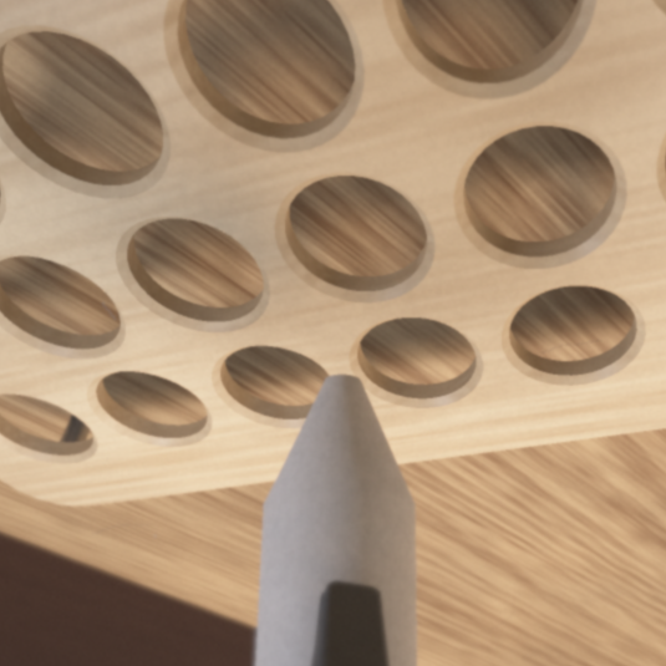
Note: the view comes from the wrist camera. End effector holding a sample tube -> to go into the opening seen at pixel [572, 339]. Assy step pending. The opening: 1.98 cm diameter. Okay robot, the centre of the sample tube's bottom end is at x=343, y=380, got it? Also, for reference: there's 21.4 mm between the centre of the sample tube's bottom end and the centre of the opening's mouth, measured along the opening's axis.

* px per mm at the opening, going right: 6.4

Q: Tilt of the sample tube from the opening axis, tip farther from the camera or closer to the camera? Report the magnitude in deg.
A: closer, 20°

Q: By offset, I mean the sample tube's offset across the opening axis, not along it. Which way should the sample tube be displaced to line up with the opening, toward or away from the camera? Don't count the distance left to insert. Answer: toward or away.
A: away

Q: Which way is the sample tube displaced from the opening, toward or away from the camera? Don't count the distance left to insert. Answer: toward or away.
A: toward
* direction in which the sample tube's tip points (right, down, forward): [-0.02, -0.96, 0.29]
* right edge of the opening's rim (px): x=636, y=341
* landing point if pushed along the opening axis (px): x=364, y=267
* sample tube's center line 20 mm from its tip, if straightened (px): x=317, y=518

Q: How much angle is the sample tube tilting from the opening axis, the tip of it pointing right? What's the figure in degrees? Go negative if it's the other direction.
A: -4

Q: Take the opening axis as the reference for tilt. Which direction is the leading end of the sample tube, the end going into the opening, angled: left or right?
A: left
